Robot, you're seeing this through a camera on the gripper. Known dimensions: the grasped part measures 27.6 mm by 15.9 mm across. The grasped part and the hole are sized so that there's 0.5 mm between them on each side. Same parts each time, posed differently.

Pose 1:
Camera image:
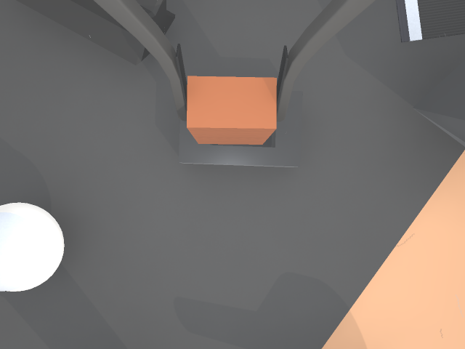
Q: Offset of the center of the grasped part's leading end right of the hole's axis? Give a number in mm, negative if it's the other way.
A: -5.5
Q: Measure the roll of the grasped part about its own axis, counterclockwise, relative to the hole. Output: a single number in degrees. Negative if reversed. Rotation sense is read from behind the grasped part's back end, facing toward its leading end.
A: 1.5
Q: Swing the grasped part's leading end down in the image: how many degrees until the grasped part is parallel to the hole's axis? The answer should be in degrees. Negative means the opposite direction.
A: -2.6
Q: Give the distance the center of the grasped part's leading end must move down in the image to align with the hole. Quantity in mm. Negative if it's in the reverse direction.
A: 0.3
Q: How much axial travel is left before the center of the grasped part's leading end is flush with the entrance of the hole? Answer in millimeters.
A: Can't tell exactly when looking along the axis: probably 0 to 10 mm. A look from the side would help.

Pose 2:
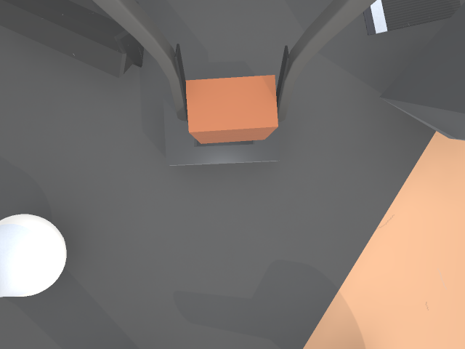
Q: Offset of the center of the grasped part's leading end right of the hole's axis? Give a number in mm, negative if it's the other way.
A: 3.6
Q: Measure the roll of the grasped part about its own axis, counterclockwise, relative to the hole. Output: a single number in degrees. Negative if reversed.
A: 1.3
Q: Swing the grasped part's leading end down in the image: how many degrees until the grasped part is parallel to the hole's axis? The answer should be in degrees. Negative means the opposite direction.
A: -0.4
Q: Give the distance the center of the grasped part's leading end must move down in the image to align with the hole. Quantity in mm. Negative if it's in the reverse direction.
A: 0.4
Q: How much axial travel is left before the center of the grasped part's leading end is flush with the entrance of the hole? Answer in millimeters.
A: Can't tell exactly when looking along the axis: probably 5 to 19 mm. A look from the side would help.

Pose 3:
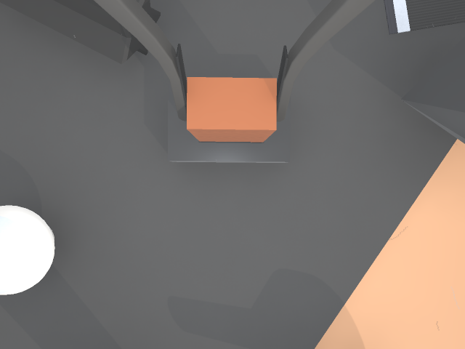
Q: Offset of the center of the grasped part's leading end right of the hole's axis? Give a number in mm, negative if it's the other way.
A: 0.0
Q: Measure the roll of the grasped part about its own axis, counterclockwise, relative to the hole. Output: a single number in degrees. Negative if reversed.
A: 0.0
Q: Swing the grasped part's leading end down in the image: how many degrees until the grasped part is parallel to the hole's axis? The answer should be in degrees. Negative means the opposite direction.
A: 0.0
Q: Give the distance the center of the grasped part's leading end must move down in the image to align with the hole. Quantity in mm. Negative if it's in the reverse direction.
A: 0.0
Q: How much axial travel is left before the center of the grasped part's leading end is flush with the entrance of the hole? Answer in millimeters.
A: Can't tell exactly when looking along the axis: probably 0 to 9 mm. A look from the side would help.
